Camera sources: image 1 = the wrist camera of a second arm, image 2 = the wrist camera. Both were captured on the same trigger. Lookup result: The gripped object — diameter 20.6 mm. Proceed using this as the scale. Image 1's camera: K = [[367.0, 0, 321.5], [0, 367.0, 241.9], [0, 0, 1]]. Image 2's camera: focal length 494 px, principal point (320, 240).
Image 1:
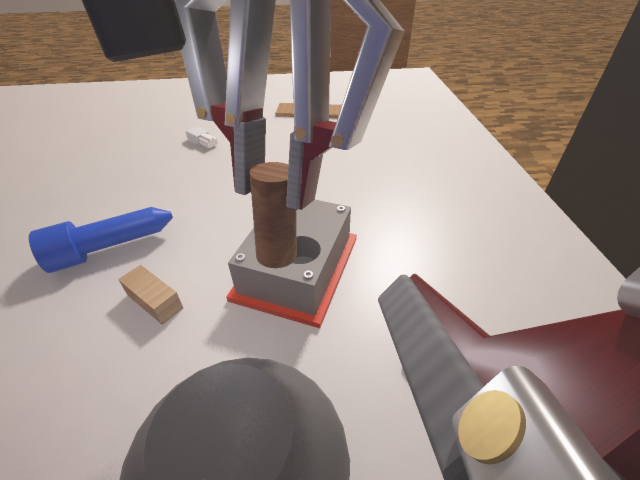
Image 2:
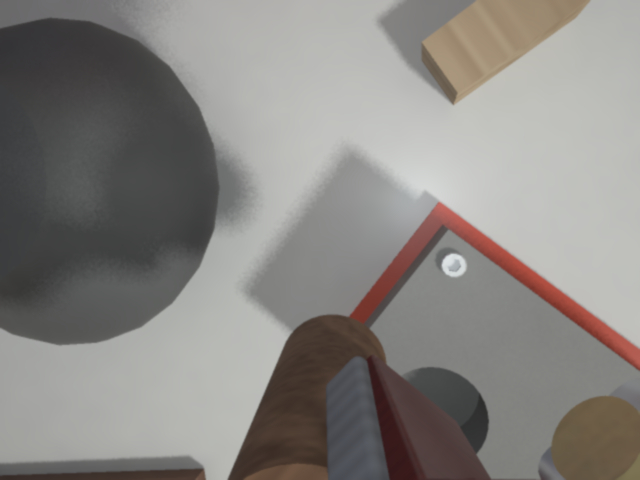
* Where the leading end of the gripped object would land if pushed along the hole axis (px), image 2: (347, 338)
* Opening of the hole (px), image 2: (433, 418)
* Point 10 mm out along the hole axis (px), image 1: (299, 237)
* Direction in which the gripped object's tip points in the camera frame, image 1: [-0.04, 0.81, 0.58]
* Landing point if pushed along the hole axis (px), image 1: (279, 280)
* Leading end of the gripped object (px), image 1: (276, 255)
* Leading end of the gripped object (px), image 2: (333, 365)

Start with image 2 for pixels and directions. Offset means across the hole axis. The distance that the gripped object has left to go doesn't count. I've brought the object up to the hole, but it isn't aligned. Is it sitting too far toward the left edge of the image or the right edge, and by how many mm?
The left edge, 22 mm
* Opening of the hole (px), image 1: (300, 249)

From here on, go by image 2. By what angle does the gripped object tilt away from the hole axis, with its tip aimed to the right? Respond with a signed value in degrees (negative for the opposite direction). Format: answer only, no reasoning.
-6.9

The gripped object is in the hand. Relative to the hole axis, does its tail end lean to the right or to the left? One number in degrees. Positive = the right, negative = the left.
6.9

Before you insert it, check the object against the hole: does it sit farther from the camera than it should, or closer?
Closer

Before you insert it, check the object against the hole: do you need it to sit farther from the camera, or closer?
Farther
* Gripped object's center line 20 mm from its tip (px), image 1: (275, 222)
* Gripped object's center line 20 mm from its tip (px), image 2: (325, 418)
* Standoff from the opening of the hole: 19 mm

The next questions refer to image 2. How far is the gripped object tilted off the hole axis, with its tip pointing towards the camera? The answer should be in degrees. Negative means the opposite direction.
4.2

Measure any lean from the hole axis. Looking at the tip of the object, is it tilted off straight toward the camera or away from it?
Toward
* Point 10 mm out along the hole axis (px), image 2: (434, 439)

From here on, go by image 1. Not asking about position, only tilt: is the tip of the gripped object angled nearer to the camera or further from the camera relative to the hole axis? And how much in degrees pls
7.0 degrees nearer

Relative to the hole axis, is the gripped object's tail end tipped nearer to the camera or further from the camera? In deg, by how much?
7.0 degrees further

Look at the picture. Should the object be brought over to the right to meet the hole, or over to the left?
right

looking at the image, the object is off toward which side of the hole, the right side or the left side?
the left side
